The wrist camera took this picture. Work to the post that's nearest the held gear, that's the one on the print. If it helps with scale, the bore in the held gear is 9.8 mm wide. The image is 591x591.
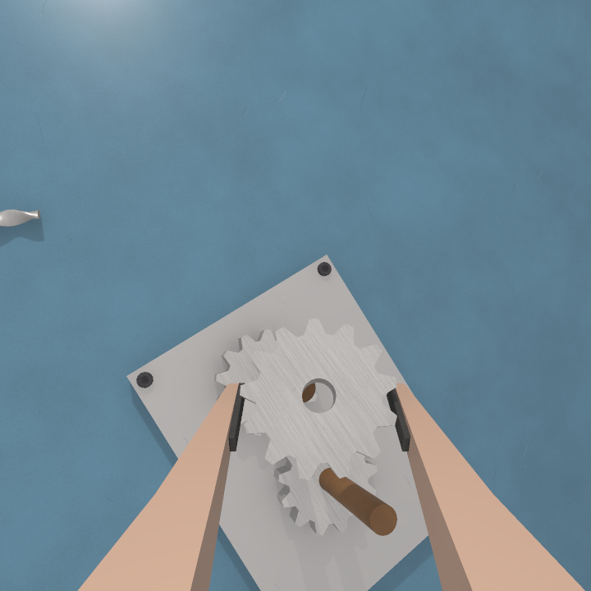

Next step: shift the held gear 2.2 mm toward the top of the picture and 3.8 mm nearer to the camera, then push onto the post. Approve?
Not yet. Tilt the held gear's back end 5.7° toward the bottom of the picture and 16.2° further from the camera, pivoting on its leading end. Then make that move, and guide it straight on.
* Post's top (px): (301, 387)
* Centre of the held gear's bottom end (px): (317, 398)
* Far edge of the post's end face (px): (315, 390)
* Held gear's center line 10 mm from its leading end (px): (319, 395)
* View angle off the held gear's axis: 5.4°
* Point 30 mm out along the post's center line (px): (331, 393)
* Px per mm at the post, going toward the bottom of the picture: 3.2
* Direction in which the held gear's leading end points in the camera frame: [0.00, 0.30, 0.95]
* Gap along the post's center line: 6.9 mm
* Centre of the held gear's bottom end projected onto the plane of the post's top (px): (311, 397)
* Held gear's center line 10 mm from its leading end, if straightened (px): (327, 401)
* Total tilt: 17.2°
